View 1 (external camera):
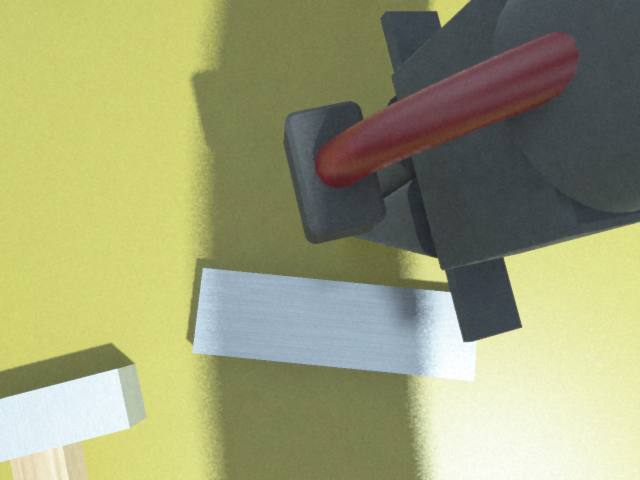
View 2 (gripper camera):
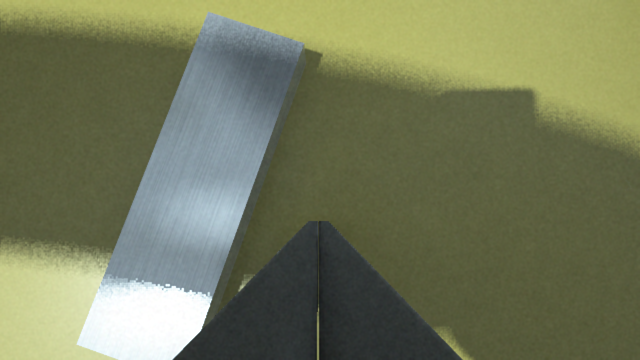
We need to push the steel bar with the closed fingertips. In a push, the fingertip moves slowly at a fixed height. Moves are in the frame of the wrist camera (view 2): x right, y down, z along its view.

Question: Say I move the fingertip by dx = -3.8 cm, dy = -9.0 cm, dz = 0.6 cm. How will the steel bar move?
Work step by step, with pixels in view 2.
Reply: The push goes from [318, 226] to [233, 21].
In view 2, it goes mostly up.
The center of mass is at [204, 187].
The push's line passes right of the center of mass.
Pushing up, right of the center of mass, turns it counterclockwise.
Answer: It slides, and turns counterclockwise by about 25° (seen from above).
